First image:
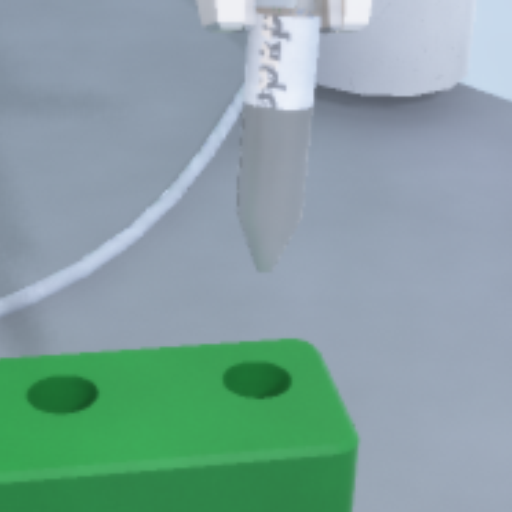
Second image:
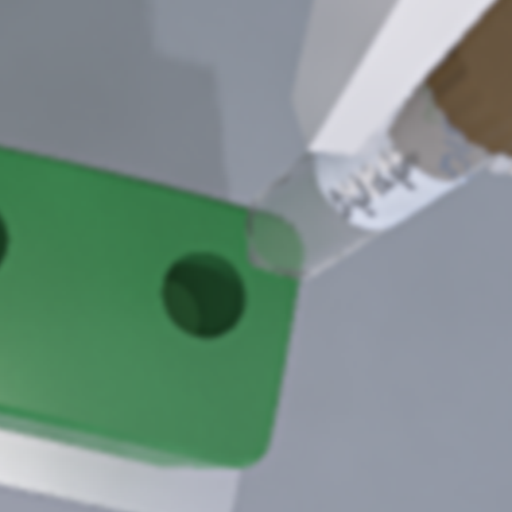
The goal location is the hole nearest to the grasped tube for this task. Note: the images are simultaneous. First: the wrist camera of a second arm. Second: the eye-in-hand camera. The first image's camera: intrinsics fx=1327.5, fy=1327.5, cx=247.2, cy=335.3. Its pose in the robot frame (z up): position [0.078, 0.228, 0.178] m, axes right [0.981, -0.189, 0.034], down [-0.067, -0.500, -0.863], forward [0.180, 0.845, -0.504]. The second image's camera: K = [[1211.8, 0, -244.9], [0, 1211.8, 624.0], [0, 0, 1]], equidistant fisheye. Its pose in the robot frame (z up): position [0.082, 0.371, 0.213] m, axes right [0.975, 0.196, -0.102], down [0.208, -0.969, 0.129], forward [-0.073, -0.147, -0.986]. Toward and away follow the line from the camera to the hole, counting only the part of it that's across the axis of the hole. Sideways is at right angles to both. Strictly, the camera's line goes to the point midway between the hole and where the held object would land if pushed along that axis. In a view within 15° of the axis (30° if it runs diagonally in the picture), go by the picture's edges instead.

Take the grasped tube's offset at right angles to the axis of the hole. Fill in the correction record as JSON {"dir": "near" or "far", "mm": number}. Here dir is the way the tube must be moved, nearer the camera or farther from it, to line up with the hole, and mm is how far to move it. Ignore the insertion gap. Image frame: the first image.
{"dir": "near", "mm": 2.3}
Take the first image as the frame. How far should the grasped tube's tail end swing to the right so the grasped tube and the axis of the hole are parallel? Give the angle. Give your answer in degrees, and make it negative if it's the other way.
-2
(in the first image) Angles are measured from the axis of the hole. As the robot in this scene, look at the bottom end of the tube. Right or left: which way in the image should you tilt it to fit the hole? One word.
right
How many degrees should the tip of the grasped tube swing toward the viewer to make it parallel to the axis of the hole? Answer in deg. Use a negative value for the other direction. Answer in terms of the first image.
-9
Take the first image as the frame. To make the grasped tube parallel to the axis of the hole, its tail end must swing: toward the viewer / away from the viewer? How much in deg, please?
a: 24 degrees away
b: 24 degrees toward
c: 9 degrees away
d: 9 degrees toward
d
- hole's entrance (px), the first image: (257, 379)
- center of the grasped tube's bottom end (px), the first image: (264, 270)
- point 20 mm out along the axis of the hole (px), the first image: (262, 266)
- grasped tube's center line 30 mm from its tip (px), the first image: (280, 72)
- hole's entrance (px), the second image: (204, 295)
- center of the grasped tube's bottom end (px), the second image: (258, 256)
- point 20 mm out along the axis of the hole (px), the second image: (252, 270)
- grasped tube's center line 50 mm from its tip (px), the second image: (508, 67)
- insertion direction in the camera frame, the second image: [0.10, -0.13, 0.99]
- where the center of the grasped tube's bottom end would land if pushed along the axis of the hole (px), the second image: (214, 280)
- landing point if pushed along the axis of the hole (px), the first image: (259, 372)
